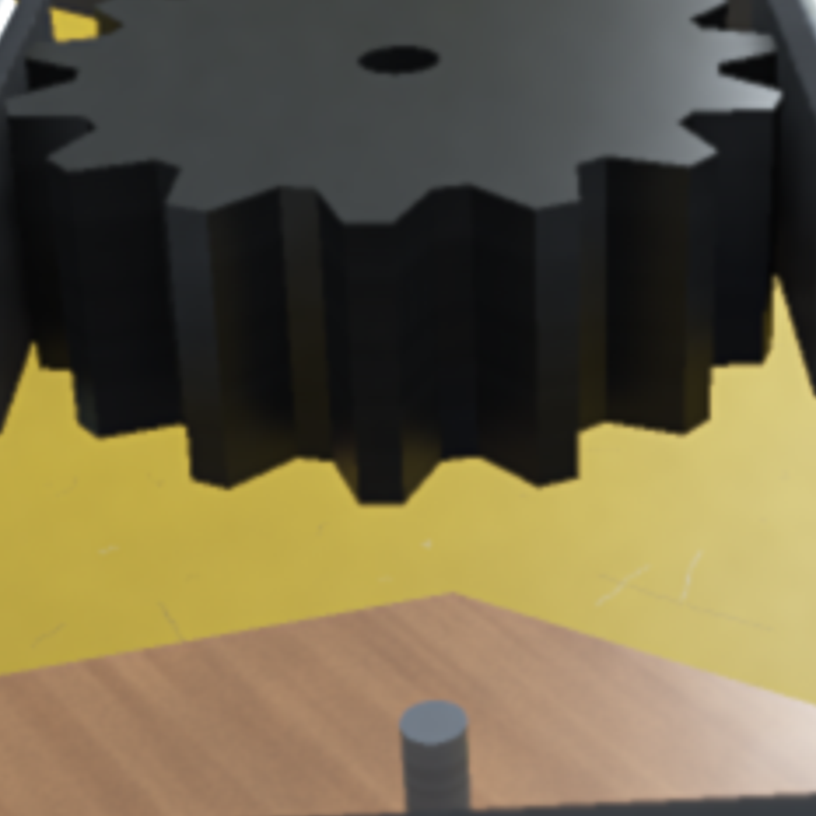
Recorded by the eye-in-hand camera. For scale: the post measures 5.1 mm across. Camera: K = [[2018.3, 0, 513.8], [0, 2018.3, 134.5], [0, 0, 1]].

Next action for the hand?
It's lined up and straight, so push it straight on.
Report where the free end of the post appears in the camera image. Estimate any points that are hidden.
(433, 721)
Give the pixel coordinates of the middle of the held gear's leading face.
(408, 303)
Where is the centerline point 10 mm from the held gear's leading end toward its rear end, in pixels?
(403, 168)
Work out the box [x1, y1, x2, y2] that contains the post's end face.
[399, 700, 467, 743]
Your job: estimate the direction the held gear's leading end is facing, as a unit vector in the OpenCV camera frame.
[0.02, 0.92, 0.38]
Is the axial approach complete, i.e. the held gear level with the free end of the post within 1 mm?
No
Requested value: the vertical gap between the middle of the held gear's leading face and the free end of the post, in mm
34.6 mm
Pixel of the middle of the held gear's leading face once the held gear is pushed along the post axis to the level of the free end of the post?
(433, 721)
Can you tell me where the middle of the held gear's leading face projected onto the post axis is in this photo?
(408, 303)
